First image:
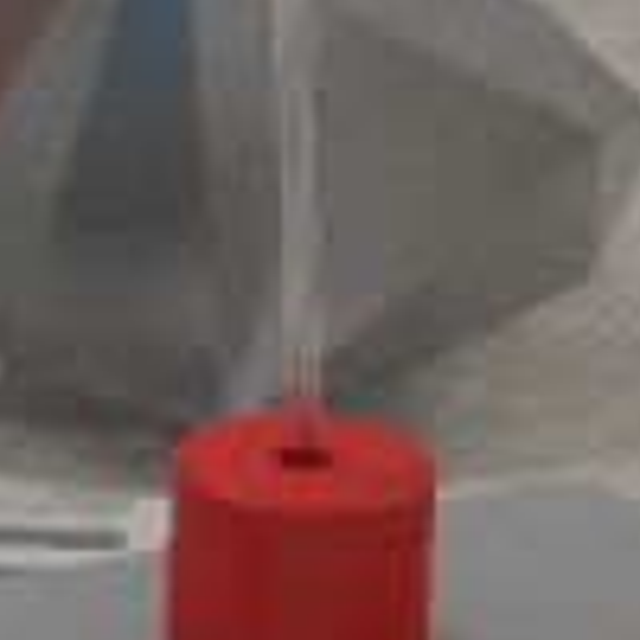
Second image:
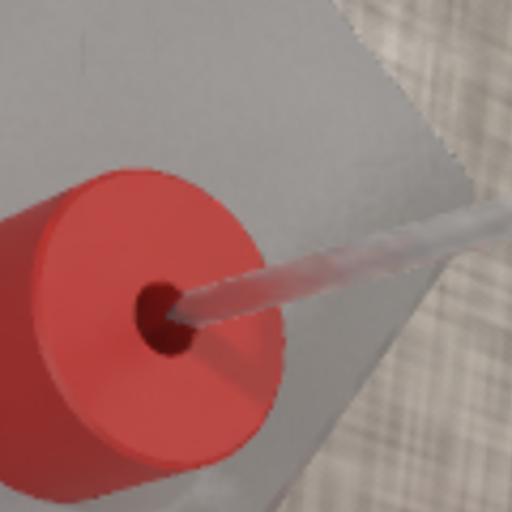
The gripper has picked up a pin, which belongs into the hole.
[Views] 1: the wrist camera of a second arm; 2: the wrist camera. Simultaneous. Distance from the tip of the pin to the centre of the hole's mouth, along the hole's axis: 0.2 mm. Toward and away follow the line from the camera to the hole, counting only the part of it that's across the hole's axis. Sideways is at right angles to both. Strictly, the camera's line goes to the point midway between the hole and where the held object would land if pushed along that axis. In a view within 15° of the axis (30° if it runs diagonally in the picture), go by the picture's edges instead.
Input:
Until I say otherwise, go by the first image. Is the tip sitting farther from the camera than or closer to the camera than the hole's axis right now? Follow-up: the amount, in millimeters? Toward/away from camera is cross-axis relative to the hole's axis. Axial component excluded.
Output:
0.1 mm farther
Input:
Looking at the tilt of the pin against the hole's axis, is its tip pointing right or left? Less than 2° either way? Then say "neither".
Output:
right
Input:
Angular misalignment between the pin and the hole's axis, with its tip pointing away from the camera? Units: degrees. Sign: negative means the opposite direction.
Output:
3
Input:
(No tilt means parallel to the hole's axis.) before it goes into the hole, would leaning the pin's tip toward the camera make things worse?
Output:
no
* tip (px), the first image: (306, 453)
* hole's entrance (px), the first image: (305, 456)
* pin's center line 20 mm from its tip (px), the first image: (297, 168)
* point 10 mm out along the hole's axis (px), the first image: (312, 313)
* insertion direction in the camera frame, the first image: [-0.05, 0.96, 0.27]
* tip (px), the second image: (168, 316)
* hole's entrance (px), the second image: (166, 318)
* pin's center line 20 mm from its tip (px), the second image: (353, 263)
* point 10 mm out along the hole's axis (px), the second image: (262, 283)
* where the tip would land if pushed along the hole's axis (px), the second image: (167, 316)
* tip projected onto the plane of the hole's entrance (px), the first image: (306, 456)
